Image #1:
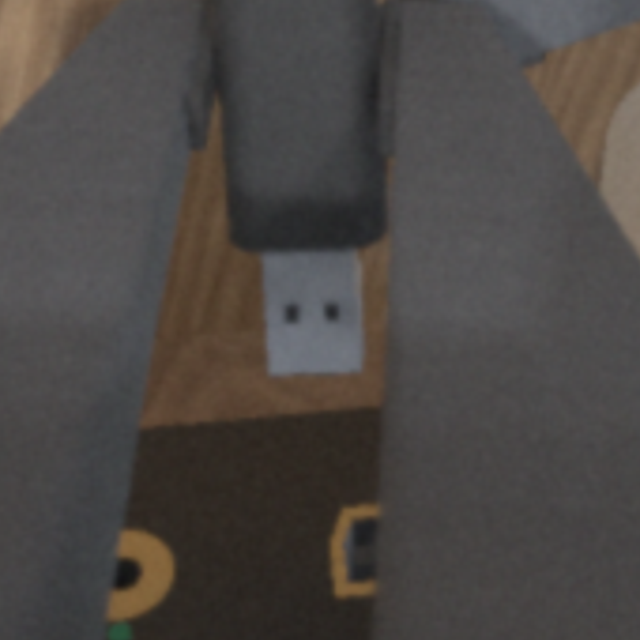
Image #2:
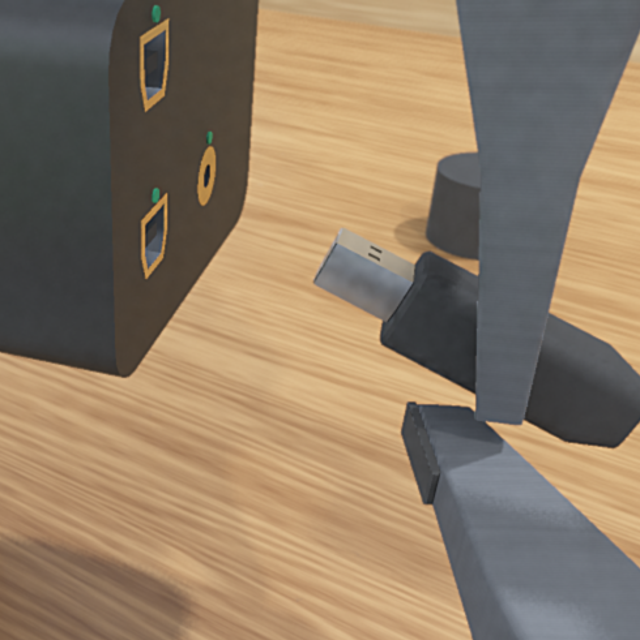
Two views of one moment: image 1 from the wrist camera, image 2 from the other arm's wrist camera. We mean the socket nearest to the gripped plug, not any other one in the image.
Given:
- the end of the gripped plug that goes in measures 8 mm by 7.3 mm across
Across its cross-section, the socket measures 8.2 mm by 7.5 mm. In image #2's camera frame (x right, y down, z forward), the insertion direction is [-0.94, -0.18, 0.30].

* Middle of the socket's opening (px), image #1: (385, 547)
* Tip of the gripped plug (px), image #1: (318, 358)
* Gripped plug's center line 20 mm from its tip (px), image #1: (306, 142)
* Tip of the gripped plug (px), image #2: (326, 256)
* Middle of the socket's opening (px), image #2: (154, 237)
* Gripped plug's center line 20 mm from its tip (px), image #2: (452, 322)
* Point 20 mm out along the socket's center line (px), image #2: (290, 259)
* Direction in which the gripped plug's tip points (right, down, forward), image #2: [-0.88, -0.48, 0.08]
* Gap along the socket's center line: 24 mm
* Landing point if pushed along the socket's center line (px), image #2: (167, 231)
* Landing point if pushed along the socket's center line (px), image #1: (323, 539)

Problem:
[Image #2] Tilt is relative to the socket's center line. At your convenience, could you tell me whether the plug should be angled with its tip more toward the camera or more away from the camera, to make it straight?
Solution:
Away

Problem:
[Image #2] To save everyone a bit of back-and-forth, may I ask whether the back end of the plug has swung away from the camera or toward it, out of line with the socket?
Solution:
Away

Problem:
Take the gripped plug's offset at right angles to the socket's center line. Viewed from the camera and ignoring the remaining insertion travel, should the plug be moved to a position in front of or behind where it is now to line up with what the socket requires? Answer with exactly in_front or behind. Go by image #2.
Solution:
in_front

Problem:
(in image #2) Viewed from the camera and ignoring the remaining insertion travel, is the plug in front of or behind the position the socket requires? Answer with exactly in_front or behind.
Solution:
behind

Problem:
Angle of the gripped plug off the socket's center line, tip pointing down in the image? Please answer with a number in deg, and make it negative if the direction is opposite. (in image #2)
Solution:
-19

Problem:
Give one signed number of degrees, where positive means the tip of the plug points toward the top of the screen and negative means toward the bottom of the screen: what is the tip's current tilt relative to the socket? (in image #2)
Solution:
19

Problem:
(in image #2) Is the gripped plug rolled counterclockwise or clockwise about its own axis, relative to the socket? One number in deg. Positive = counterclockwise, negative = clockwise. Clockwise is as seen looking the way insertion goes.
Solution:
-9

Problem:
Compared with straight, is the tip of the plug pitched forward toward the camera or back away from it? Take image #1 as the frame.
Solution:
The tip is pitched forward toward the camera.

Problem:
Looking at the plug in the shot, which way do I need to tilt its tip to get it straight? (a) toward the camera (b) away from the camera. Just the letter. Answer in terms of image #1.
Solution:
b
